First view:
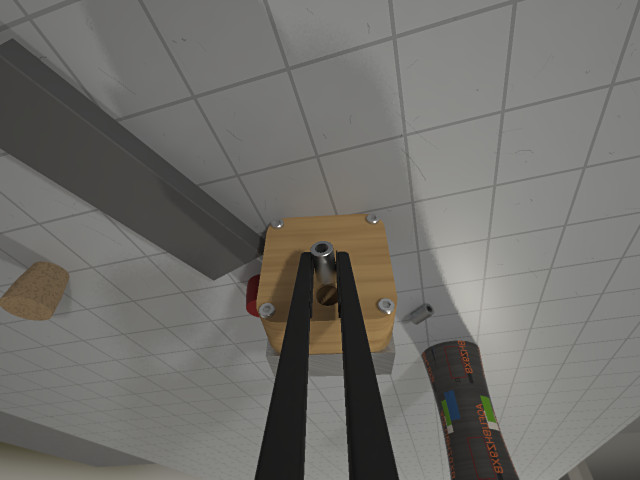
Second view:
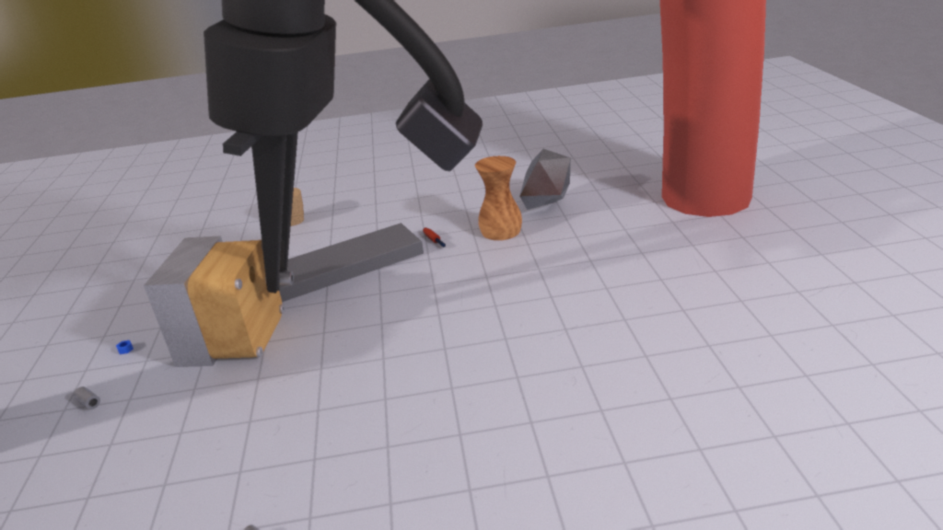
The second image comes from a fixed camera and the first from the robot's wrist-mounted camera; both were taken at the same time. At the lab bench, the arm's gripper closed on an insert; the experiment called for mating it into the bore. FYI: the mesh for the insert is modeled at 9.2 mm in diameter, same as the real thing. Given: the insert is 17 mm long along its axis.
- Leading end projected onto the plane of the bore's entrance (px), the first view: (328, 288)
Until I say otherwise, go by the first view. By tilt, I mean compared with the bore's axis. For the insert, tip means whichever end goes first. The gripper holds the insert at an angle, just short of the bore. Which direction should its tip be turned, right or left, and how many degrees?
Left, 3 degrees
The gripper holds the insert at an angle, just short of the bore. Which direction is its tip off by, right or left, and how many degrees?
Right, 3 degrees
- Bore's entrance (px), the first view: (327, 294)
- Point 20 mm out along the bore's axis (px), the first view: (325, 266)
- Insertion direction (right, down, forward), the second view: [-0.99, 0.05, 0.10]
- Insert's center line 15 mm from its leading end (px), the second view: (289, 277)
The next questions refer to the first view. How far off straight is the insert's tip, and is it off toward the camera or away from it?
6°, toward the camera
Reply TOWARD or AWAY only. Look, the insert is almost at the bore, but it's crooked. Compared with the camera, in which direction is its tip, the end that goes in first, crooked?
TOWARD
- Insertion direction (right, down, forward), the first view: [0.07, 0.68, 0.73]
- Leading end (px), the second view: (267, 277)
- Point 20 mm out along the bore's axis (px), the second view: (282, 272)
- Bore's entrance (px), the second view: (252, 274)
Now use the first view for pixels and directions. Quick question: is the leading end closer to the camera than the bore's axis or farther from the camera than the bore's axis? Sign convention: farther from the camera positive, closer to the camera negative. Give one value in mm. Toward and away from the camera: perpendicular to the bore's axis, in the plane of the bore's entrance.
3
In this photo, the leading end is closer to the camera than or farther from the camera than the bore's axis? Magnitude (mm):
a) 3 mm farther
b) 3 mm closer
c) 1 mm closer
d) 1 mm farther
a
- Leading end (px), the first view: (326, 276)
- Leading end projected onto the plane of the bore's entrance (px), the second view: (254, 278)
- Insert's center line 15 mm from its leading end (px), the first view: (322, 250)
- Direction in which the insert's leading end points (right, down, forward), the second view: [-1.00, -0.01, -0.01]
